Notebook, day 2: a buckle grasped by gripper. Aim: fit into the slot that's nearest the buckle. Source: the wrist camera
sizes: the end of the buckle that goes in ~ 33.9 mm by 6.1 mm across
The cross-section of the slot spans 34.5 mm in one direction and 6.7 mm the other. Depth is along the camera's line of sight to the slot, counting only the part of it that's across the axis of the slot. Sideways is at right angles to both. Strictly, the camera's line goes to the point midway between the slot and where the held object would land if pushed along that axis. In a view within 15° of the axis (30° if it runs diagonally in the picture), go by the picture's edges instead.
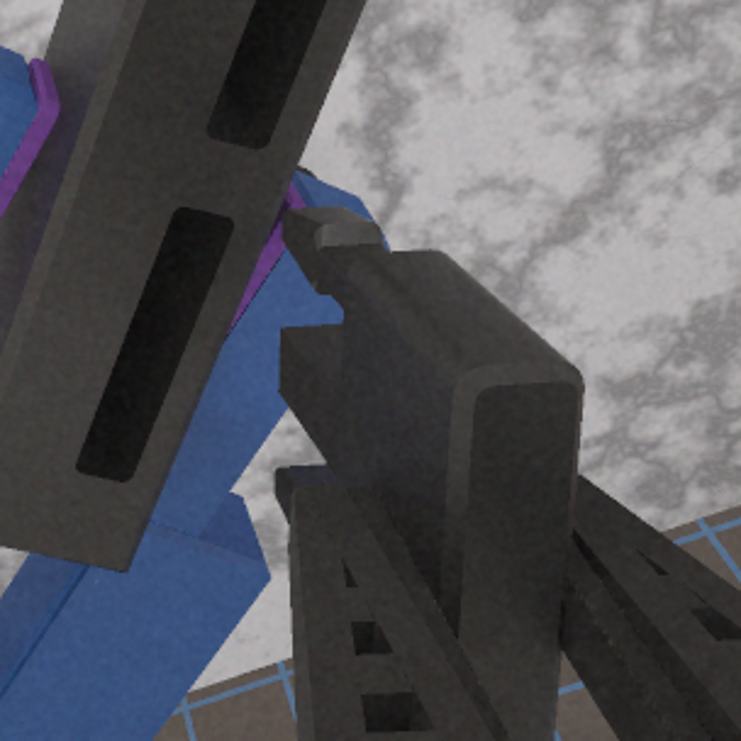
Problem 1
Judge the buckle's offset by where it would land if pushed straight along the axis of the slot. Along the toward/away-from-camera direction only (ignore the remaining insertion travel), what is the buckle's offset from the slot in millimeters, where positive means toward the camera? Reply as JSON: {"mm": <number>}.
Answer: {"mm": 2.4}

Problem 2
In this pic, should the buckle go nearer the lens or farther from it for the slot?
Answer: Farther

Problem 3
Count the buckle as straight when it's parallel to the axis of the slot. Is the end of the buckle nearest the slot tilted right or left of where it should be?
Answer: left

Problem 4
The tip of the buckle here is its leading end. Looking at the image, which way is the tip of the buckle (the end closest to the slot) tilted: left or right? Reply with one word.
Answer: left

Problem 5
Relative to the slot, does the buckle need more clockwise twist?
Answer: Yes.

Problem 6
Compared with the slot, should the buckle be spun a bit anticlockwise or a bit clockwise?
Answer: clockwise

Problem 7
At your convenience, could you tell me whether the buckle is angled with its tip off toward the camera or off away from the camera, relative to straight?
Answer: Away

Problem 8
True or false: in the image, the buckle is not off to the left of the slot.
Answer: True

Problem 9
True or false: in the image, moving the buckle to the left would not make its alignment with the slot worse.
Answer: True
